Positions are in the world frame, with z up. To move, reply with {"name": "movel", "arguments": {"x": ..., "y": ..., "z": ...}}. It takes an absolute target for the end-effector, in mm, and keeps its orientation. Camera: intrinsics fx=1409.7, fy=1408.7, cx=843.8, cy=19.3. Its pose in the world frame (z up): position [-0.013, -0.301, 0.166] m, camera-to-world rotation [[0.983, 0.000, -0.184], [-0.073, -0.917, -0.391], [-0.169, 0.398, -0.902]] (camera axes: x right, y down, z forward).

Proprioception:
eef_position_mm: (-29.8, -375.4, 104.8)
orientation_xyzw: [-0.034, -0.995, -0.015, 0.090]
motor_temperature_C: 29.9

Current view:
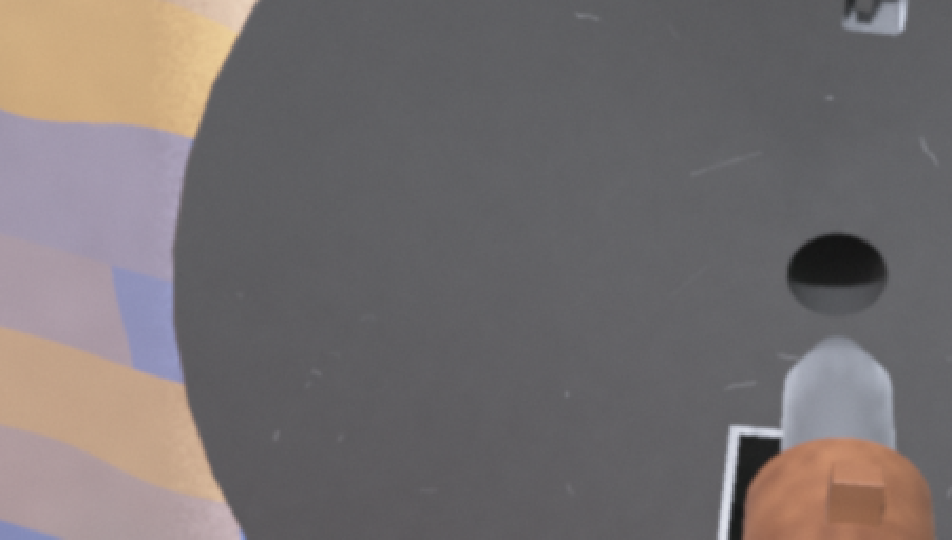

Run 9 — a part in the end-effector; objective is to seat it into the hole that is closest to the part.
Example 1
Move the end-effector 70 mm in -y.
{"name": "movel", "arguments": {"x": -29.8, "y": -445.4, "z": 104.8}}
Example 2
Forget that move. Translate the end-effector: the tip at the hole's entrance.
{"name": "movel", "arguments": {"x": -31.9, "y": -375.0, "z": 93.1}}
